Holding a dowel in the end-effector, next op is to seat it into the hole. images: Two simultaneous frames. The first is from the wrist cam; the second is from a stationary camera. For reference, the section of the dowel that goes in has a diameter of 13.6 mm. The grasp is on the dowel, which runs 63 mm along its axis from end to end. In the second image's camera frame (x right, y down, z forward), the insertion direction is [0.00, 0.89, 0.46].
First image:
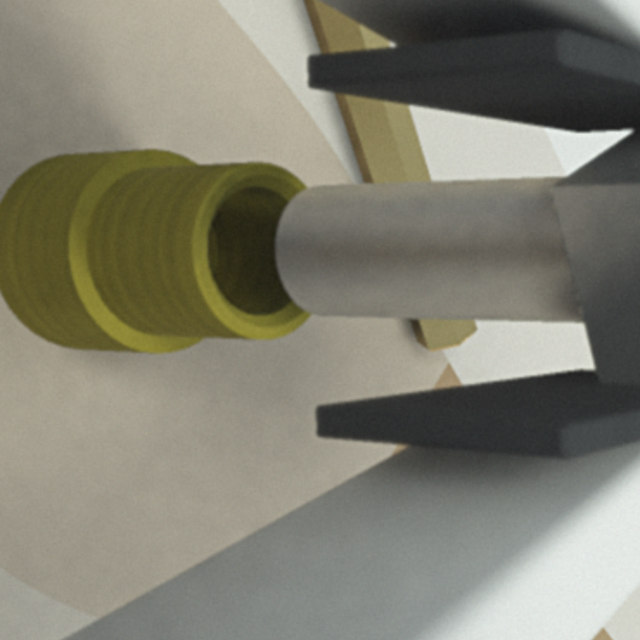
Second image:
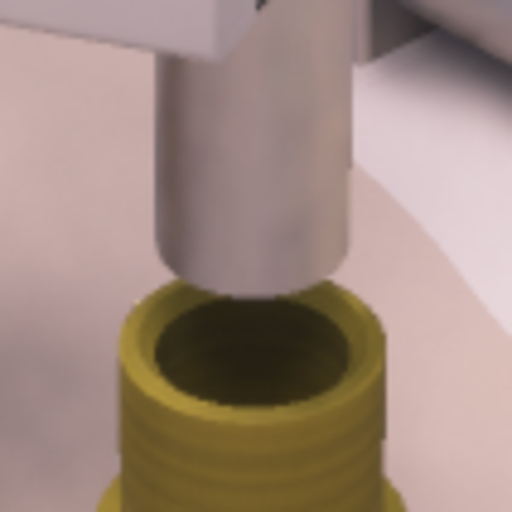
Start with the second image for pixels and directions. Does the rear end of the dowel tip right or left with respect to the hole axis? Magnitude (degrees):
0 degrees
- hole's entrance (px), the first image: (268, 251)
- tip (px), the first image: (325, 251)
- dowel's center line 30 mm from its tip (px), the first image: (566, 249)
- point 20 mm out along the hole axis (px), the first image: (413, 250)
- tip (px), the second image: (252, 241)
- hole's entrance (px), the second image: (252, 338)
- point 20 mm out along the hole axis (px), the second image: (254, 98)
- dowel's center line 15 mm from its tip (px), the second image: (254, 57)
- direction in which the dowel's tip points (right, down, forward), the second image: [0.00, 0.89, 0.46]
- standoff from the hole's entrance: 8.3 mm
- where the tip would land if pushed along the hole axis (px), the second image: (251, 338)
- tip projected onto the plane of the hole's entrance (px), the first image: (267, 251)
